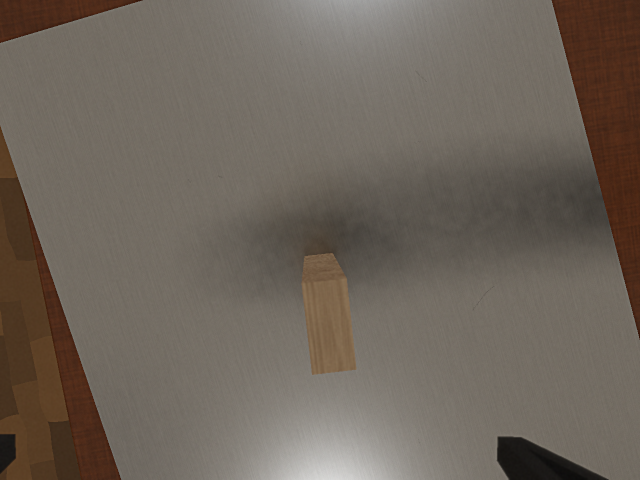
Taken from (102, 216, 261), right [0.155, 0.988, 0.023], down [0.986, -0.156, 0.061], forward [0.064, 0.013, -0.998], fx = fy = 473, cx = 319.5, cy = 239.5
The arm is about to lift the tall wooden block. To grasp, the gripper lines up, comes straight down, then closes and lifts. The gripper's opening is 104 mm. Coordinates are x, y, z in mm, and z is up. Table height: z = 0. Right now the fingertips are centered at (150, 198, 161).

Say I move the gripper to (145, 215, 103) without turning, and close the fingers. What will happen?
The fingers miss it, and close on air.

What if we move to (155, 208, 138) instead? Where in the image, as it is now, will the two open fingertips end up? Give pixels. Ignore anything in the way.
(114, 414) and (504, 416)

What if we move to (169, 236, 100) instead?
(244, 391) and (540, 393)
